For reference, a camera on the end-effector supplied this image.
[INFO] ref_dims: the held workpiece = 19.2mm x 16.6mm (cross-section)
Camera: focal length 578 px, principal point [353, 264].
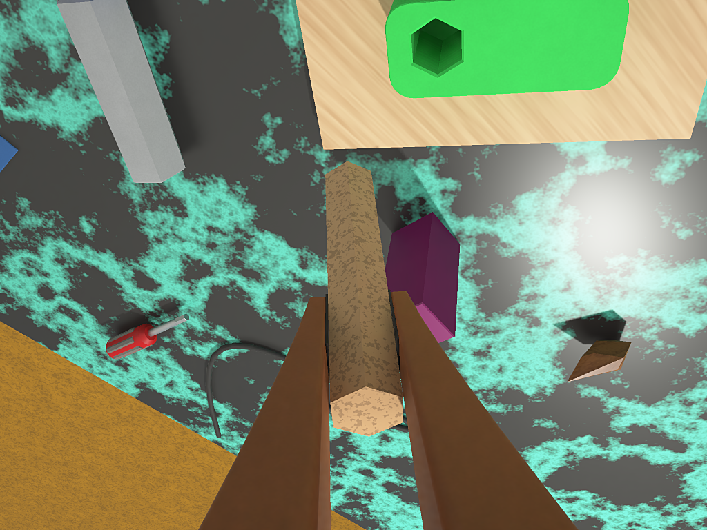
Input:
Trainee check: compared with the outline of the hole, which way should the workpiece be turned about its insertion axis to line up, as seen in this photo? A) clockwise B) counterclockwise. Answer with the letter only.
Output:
B

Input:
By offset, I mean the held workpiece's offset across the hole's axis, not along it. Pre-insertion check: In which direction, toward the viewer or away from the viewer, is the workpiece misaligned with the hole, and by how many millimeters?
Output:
Away from the viewer, 40.9 mm

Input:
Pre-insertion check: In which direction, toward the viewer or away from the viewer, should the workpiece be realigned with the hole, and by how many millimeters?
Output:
Toward the viewer, 40.9 mm

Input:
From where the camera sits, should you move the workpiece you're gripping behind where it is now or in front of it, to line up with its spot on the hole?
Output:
In front

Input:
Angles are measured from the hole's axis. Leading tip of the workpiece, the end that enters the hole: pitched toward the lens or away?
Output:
Away

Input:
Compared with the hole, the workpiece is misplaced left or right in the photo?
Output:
Left

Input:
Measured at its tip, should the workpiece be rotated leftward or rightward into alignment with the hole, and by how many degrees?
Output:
Rightward, 12°

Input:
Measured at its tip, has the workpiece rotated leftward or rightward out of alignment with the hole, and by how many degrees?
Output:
Leftward, 12°
